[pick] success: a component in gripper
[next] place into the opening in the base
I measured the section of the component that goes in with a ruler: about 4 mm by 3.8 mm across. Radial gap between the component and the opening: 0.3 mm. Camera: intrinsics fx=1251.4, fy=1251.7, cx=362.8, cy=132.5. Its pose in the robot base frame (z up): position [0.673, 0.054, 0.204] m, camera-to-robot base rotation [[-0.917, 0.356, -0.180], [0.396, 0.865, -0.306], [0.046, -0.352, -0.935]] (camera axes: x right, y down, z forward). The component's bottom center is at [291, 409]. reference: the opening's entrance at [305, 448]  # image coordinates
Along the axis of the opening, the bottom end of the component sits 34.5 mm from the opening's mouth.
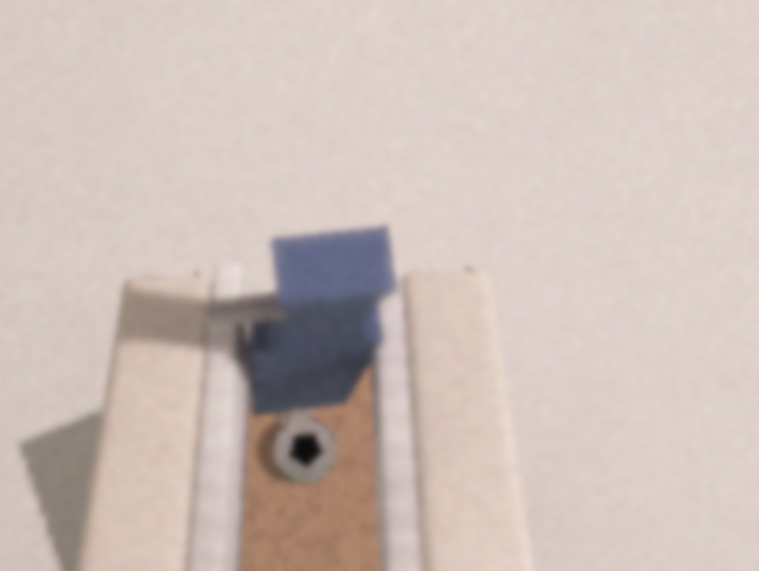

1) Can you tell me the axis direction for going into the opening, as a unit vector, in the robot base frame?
[0.00, 0.00, -1.00]
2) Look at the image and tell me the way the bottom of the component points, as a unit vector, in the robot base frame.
[0.03, -0.04, -1.00]
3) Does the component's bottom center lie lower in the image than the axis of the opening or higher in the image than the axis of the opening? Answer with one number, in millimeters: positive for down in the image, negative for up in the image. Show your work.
Bottom at [291, 409], opening at [305, 448]
Gap along the axis ≈ 34.5 mm
Pushed straight in, it lands at [293, 448]
Its miss has a component of 0.7 px up in the image
Scale that way ≈ 7.88 px/mm
Offset = 0.7 / 7.88 = 0.1 mm
Answer: -0.1
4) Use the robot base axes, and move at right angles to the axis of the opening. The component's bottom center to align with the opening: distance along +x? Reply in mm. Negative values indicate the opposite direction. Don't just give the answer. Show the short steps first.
Move right ≈ 1.6 mm, along [-0.92, 0.40, 0.00]
Move down in the image ≈ 0.1 mm, along [0.40, 0.92, 0.00]
x: 1.6 × -0.92 + 0.1 × 0.4 = -1.4 mm
Answer: -1.4
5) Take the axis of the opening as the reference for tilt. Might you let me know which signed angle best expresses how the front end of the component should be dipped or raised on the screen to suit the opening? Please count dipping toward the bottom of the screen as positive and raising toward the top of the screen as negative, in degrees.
+2°
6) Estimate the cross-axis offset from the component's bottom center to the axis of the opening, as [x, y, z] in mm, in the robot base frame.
[-1.4, 0.7, 0.0]
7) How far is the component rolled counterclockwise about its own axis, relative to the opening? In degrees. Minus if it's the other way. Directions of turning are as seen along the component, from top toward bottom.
-16
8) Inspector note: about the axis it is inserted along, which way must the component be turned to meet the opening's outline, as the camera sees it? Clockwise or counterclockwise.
counterclockwise
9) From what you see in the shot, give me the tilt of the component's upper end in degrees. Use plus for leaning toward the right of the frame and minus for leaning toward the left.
2°
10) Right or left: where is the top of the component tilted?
right
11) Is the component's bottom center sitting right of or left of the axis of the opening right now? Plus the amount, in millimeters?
left, 1.6 mm
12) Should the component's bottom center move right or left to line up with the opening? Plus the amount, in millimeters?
right, 1.6 mm
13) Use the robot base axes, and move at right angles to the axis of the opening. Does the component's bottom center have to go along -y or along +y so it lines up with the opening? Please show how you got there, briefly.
Move right ≈ 1.6 mm, along [-0.92, 0.40, 0.00]
Move down in the image ≈ 0.1 mm, along [0.40, 0.92, 0.00]
y: 1.6 × 0.4 + 0.1 × 0.92 = 0.7 mm
Answer: +y
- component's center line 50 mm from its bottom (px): [317, 321]
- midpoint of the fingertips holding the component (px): [309, 315]
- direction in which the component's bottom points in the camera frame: [-0.09, 0.33, 0.94]
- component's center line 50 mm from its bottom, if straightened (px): [285, 300]
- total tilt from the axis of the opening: 3°
